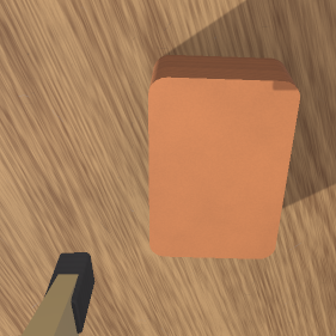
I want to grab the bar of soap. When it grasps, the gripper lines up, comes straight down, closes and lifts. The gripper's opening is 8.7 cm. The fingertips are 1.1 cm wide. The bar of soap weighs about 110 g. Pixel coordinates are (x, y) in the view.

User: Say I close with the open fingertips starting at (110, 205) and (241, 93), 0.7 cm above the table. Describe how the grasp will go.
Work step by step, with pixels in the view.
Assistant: Way in: a finger hits the bar of soap at (274, 108).
Answer: A finger hits the bar of soap on the way in.
